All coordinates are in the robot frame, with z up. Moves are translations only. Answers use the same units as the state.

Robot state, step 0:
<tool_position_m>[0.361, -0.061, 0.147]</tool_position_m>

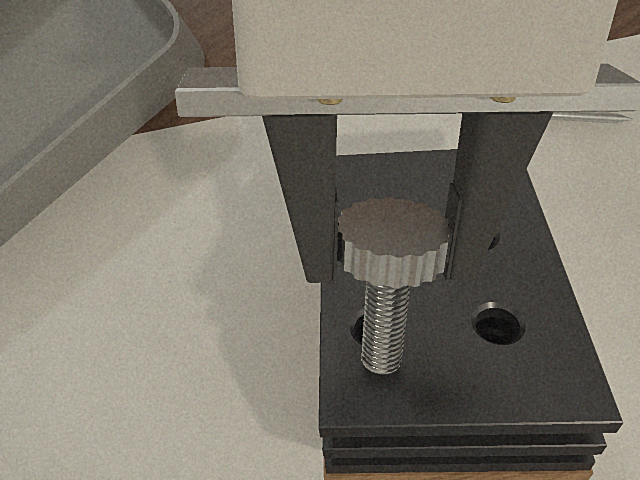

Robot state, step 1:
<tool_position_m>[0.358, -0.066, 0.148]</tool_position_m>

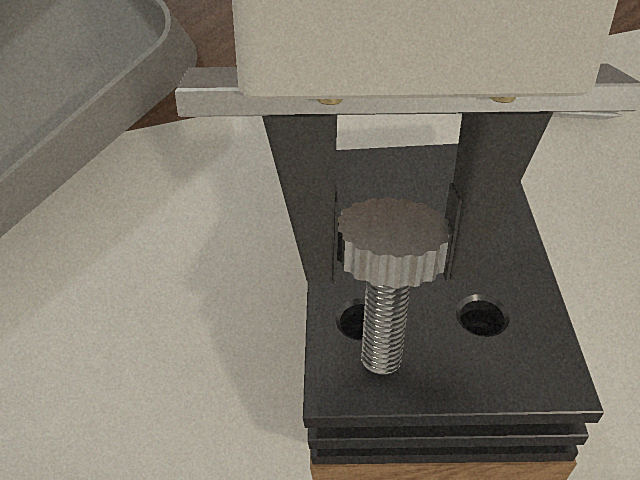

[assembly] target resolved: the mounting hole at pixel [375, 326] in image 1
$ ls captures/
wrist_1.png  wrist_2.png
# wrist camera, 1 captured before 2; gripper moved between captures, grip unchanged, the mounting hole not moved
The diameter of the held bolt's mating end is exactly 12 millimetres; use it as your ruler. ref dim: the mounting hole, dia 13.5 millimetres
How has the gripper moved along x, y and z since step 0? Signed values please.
[-0.003, -0.005, 0.001]

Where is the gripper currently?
[0.358, -0.066, 0.148]

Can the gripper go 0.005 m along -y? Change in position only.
[0.000, -0.005, 0.000]
